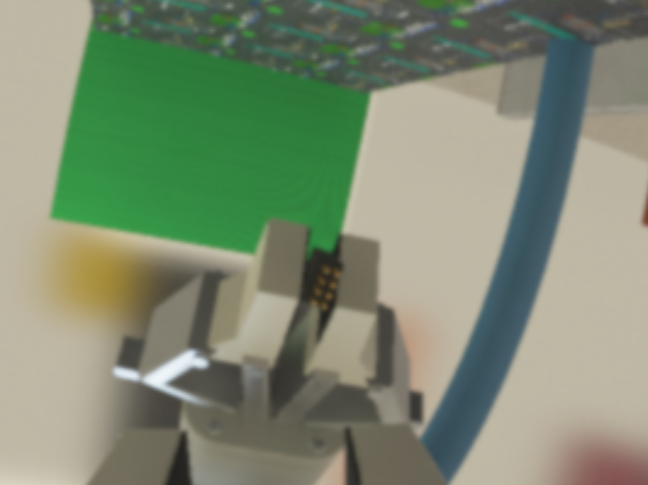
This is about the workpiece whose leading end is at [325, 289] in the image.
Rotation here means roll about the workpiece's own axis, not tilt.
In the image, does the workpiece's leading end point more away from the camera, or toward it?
Toward
